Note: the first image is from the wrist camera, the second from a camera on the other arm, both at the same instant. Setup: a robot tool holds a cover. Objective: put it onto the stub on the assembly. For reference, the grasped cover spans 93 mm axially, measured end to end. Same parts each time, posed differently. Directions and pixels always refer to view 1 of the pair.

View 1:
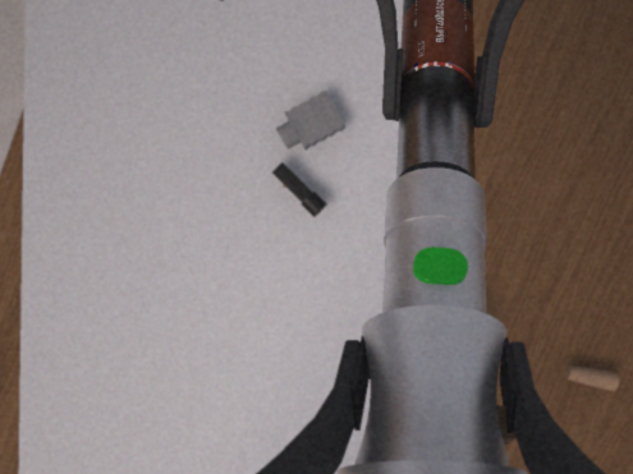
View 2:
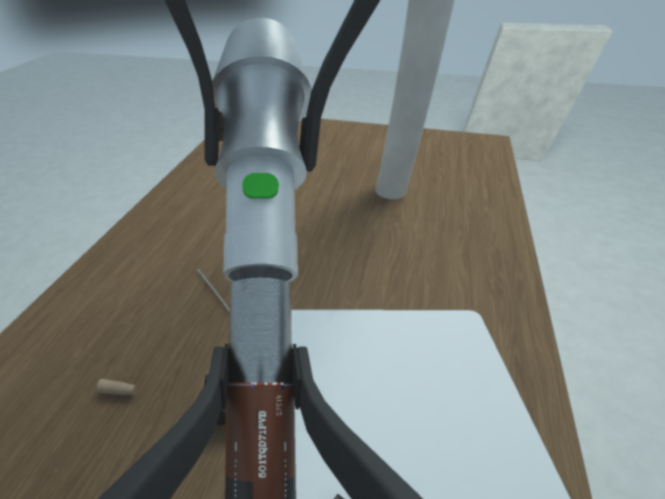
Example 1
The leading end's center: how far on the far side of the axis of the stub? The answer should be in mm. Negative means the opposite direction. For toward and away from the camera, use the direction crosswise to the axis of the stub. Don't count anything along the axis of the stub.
0.0

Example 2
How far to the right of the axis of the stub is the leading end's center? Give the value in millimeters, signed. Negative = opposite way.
0.0

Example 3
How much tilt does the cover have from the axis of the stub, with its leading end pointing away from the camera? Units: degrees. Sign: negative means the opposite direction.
0.0
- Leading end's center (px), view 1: (435, 198)
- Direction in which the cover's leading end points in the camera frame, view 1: [0.02, -0.91, 0.42]

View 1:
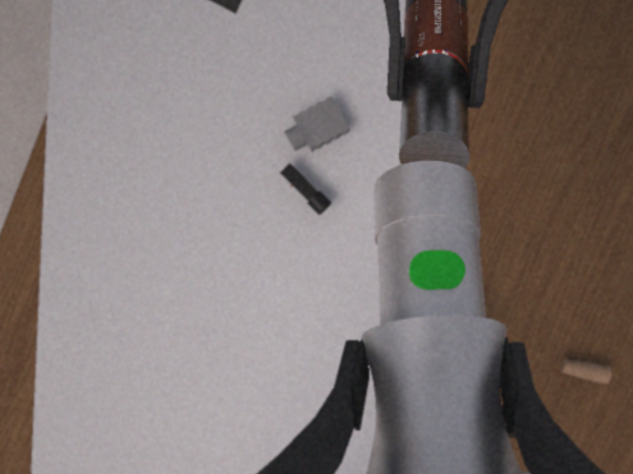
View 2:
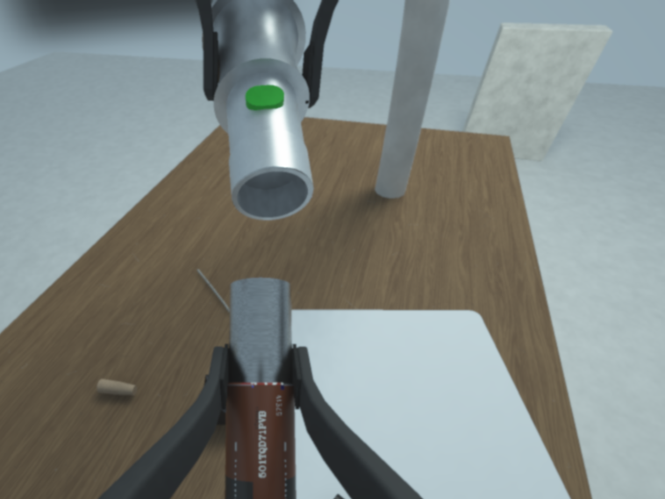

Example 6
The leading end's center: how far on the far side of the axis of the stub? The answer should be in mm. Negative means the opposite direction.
-16.7

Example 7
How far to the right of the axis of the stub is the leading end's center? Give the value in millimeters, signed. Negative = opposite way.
-2.4

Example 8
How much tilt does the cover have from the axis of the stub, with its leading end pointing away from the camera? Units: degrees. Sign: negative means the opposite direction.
-9.6
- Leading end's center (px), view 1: (424, 188)
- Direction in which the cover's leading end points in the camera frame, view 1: [-0.06, -0.95, 0.29]
